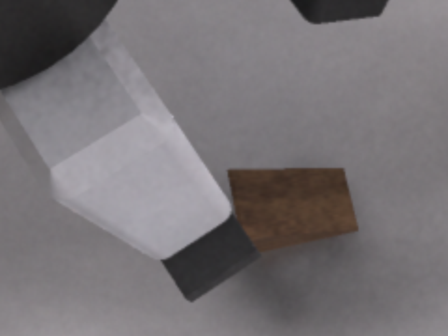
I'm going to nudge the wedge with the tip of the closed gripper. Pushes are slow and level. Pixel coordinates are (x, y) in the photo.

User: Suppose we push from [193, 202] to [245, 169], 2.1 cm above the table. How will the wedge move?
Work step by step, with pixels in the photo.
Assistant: In the photo, it goes mostly right.
The center of mass is at [282, 208]. Projected to the push's height, it's at [278, 198].
The push's line passes above the center of mass.
Pushing right, above the center of mass, turns it clockwise.
Answer: It slides, and turns clockwise by about 25° (seen from above).
